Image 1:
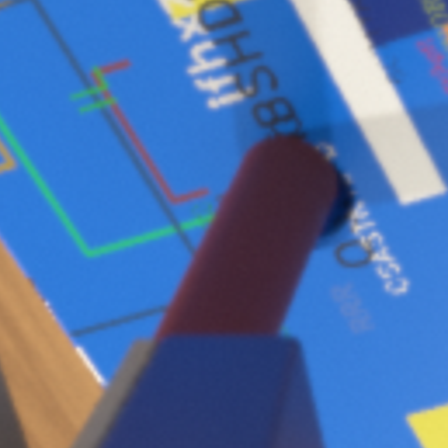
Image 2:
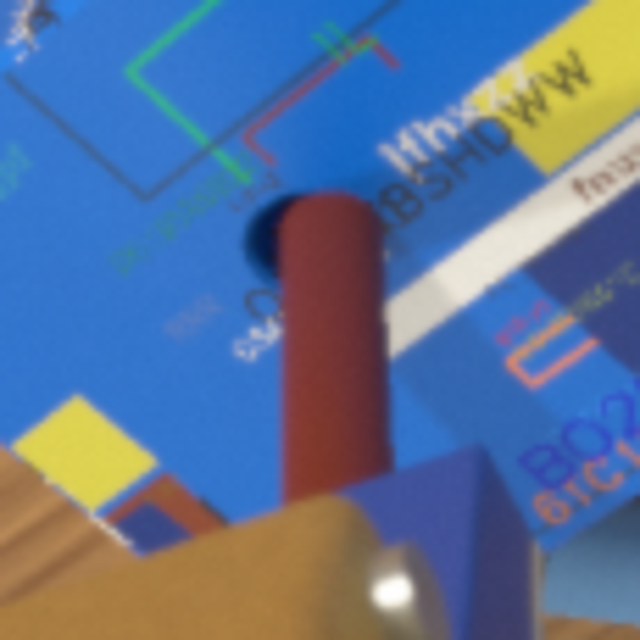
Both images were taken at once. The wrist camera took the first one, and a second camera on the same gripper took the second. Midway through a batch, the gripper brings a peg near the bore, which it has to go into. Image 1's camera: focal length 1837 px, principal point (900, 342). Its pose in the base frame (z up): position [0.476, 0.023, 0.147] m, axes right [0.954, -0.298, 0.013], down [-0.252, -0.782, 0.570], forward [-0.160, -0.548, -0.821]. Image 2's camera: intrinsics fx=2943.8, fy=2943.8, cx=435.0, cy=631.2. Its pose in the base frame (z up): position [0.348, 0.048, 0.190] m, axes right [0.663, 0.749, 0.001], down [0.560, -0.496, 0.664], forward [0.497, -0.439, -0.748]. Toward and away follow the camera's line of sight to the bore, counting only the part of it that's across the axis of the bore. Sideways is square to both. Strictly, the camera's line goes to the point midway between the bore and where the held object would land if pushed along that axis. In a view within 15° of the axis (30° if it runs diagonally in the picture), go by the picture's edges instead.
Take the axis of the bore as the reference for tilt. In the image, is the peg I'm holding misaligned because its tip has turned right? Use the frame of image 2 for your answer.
No
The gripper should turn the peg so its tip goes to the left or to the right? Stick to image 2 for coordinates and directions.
So the tip goes to the right.
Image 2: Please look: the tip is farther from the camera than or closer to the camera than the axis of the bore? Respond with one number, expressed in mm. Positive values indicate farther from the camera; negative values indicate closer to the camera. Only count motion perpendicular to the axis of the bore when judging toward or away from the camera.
-1.2
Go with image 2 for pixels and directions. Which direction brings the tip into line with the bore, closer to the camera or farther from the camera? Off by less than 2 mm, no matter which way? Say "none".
none
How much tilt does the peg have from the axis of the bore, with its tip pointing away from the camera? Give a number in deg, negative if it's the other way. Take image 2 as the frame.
-2
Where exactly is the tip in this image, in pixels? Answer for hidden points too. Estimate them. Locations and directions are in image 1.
(288, 178)
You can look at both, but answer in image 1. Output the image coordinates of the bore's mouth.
(300, 199)
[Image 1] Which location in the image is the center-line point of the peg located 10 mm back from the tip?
(254, 254)
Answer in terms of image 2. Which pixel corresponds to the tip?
(332, 234)
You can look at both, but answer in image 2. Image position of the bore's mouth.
(307, 245)
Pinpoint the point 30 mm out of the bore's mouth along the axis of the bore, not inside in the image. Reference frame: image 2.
(290, 560)
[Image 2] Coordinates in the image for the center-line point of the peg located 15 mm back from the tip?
(336, 388)
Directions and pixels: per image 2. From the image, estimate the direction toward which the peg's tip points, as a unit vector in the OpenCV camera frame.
[-0.04, -0.69, 0.72]
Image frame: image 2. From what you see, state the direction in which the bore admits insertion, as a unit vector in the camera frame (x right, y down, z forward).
[0.00, -0.66, 0.75]
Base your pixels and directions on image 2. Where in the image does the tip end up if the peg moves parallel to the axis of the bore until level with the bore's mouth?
(332, 231)
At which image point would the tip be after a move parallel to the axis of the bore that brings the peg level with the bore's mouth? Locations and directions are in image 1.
(290, 175)
